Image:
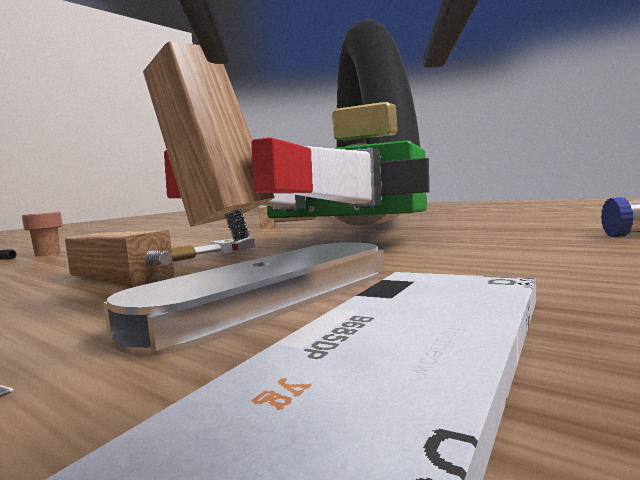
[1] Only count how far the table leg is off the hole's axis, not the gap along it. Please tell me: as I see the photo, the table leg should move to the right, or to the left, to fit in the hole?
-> To the right
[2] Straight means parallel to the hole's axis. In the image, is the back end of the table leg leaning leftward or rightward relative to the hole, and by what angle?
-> Leftward, 14°
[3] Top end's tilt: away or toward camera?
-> away
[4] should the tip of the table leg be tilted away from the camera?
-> yes
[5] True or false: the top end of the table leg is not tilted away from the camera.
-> False
